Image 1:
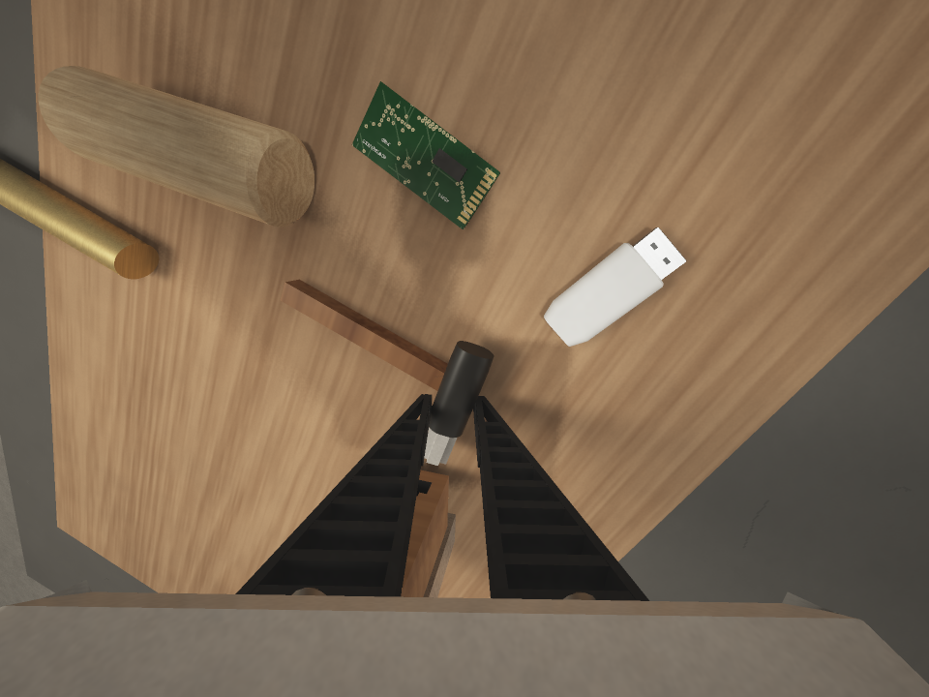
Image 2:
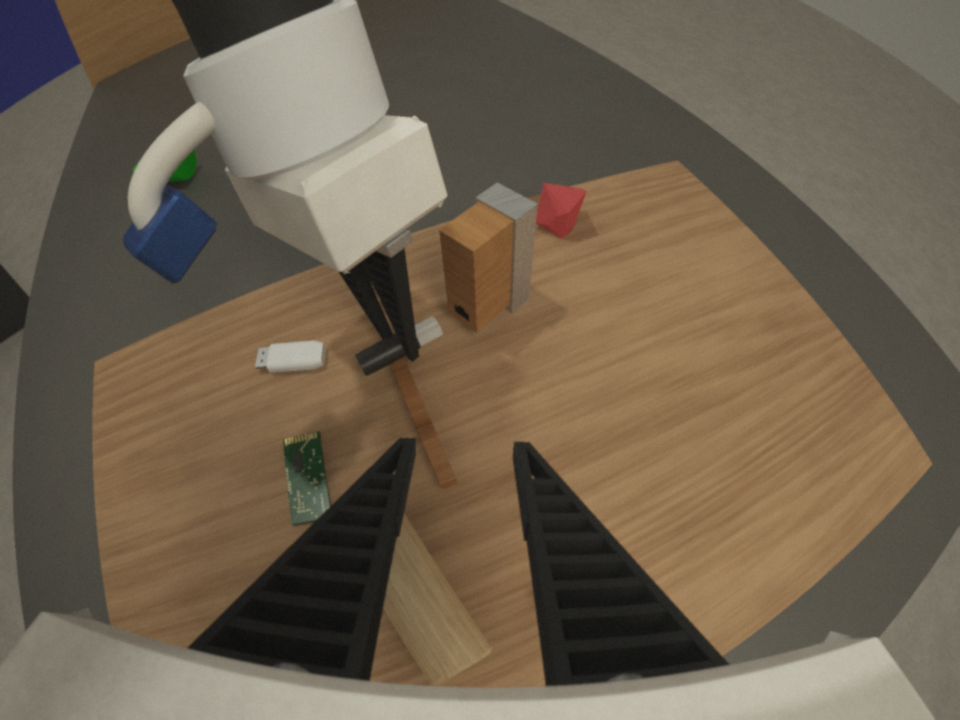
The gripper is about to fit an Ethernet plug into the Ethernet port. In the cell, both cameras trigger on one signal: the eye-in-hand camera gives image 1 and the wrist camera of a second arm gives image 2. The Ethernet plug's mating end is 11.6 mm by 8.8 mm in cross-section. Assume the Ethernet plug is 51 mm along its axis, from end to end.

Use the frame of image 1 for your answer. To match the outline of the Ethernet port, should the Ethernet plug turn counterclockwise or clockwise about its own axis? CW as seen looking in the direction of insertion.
clockwise
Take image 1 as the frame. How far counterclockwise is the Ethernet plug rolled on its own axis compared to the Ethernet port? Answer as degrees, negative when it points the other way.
14
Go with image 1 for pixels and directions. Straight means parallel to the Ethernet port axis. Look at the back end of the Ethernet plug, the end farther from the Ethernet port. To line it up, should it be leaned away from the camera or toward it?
Away
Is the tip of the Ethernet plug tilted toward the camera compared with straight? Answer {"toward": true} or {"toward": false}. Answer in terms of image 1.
{"toward": false}
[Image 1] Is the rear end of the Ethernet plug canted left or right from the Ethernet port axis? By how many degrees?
right, 17°
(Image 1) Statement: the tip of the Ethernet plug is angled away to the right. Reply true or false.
false
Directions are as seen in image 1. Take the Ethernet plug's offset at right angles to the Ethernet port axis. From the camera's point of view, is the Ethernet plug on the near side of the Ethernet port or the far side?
The far side.
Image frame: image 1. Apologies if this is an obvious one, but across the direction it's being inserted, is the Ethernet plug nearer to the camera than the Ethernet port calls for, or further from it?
further
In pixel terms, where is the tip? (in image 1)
(433, 455)
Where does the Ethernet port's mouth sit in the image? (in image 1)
(416, 485)
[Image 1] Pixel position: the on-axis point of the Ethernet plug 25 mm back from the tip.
(452, 406)
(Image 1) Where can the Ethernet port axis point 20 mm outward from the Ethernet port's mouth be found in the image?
(416, 446)
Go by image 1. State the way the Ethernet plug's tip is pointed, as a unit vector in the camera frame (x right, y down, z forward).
[-0.34, 0.89, 0.32]
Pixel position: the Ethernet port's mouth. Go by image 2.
(461, 312)
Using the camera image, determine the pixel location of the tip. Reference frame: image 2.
(437, 325)
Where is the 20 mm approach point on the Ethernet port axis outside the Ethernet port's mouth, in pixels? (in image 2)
(437, 333)
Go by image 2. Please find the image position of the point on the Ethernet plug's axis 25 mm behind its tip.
(399, 344)
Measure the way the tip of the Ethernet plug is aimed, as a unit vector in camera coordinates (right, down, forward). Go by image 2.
[0.86, -0.47, 0.21]
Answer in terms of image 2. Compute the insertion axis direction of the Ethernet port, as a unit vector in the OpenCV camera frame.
[0.67, -0.63, 0.38]
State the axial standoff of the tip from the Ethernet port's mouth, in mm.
14.2 mm
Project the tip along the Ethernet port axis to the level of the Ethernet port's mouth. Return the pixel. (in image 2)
(454, 310)
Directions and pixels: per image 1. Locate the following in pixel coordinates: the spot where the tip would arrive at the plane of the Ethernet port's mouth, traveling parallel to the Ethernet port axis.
(432, 483)
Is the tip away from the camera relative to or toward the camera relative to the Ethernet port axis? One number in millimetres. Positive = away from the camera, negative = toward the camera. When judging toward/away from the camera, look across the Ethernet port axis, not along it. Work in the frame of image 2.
6.0
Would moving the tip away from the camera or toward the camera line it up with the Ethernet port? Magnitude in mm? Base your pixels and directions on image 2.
toward, 6.0 mm
